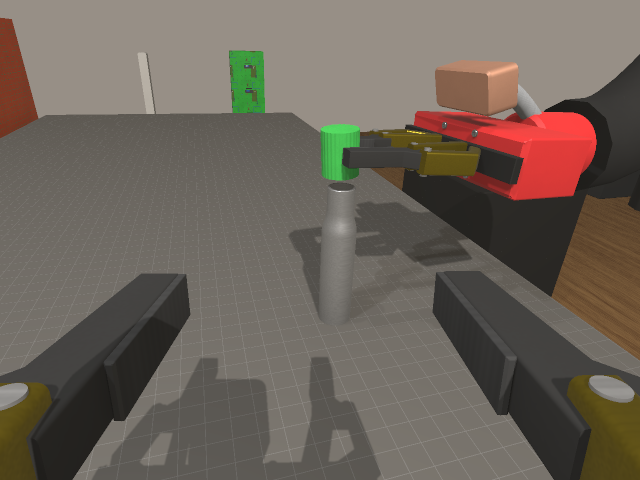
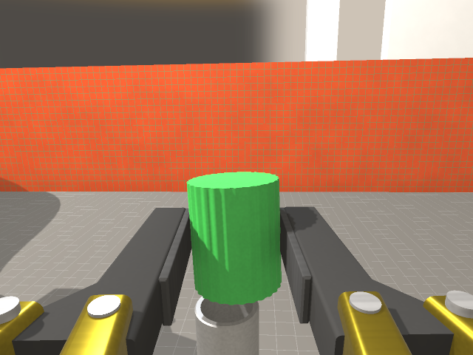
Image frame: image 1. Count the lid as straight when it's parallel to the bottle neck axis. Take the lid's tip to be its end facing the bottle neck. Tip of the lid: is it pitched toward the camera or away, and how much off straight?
Away, 3°
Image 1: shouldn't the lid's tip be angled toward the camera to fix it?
yes
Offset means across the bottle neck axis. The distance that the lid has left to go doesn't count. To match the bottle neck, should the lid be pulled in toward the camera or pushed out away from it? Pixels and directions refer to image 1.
Pulled in
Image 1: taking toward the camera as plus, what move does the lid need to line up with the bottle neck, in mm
+3 mm
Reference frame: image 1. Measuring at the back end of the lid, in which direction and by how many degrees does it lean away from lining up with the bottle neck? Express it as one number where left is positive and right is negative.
+3°
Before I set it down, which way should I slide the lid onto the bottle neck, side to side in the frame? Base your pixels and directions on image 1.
Right
